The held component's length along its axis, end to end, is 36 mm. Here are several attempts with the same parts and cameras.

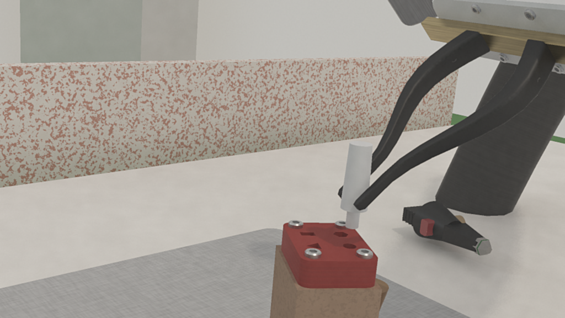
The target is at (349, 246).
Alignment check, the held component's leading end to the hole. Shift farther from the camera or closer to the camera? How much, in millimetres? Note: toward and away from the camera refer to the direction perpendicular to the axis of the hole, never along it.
0.0 mm

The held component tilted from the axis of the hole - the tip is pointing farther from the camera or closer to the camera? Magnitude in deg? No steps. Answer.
0°

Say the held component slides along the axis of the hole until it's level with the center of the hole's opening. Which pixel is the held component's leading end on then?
(349, 246)

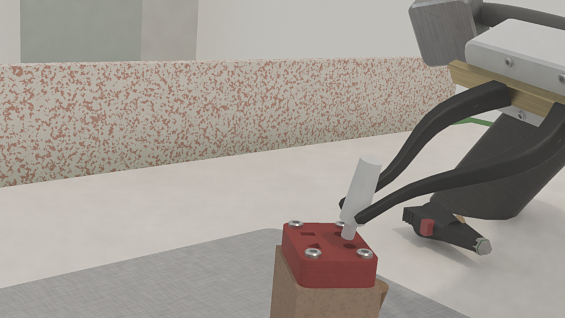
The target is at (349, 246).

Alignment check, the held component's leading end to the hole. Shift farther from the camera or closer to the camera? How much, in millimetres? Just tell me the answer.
closer, 0.7 mm

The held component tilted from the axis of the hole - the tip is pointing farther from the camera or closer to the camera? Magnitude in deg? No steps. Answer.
farther, 6°

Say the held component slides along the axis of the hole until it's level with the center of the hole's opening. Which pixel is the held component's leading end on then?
(346, 245)

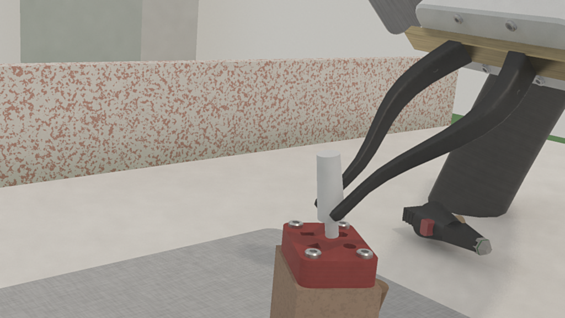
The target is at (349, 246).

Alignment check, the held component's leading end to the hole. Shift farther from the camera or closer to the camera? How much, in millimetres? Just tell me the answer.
farther, 5.7 mm

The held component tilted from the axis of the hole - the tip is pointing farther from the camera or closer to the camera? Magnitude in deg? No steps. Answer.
farther, 5°

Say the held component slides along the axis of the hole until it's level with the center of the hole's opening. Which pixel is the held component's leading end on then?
(330, 248)

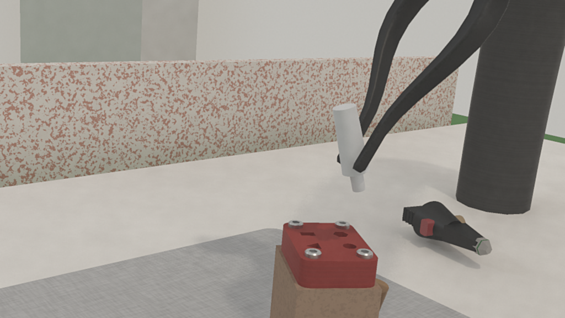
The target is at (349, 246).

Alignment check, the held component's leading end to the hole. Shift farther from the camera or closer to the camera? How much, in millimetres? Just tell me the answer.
closer, 0.7 mm

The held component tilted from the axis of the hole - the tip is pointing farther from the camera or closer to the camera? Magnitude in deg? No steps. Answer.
farther, 5°

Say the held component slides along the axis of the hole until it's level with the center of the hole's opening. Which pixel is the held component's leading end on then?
(352, 245)

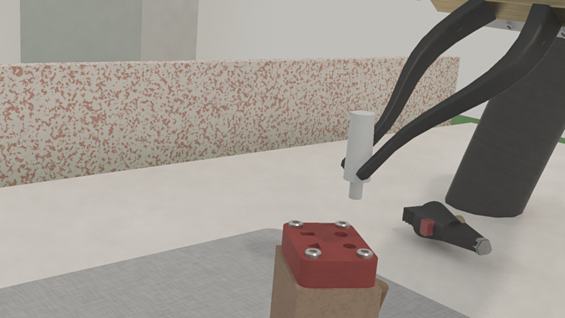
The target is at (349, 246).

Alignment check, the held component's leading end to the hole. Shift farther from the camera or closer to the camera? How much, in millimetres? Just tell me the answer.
farther, 0.1 mm

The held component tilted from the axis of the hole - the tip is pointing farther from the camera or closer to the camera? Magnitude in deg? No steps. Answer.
farther, 1°

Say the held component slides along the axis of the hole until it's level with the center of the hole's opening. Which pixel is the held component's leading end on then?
(349, 246)

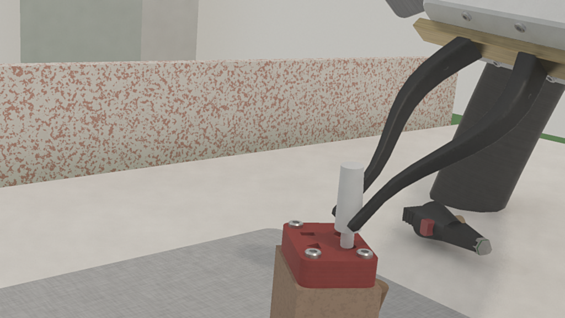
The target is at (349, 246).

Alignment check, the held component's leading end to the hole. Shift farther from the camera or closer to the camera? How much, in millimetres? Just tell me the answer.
farther, 1.0 mm

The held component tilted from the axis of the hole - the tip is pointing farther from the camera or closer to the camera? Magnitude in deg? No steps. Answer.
farther, 5°

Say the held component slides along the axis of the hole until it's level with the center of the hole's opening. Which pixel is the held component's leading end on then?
(346, 246)

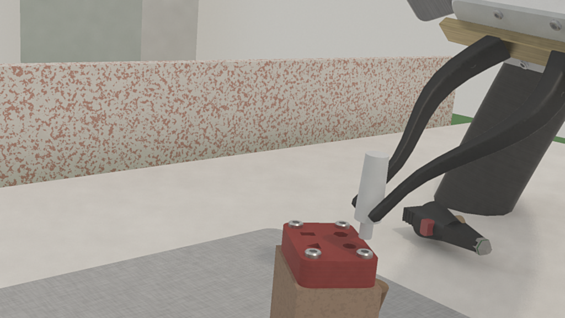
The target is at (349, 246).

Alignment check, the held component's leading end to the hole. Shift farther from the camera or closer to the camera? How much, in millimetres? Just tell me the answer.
farther, 5.2 mm

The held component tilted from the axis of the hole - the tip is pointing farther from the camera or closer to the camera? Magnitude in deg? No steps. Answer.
farther, 2°

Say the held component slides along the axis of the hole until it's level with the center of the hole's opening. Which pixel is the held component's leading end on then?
(363, 252)

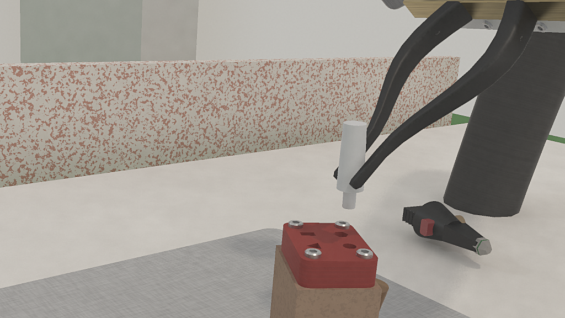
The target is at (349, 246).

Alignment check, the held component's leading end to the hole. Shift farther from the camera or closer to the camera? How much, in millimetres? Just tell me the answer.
closer, 0.1 mm

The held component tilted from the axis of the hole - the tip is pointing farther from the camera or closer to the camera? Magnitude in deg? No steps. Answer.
farther, 1°

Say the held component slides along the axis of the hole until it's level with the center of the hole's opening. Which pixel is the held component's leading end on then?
(344, 245)
